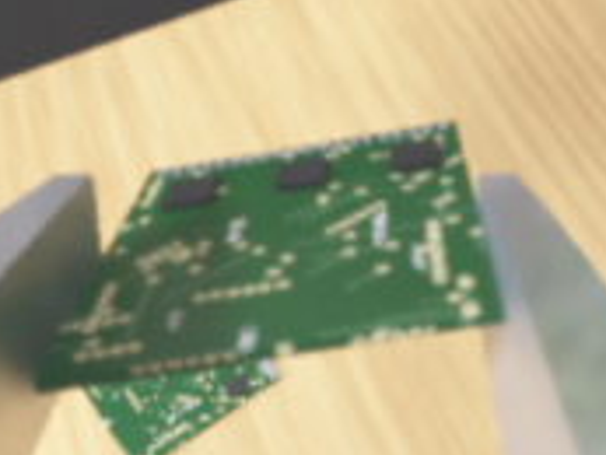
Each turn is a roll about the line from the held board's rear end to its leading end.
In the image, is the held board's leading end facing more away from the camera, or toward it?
Away
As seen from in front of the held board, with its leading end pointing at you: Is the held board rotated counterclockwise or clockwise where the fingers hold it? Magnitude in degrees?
10 degrees clockwise
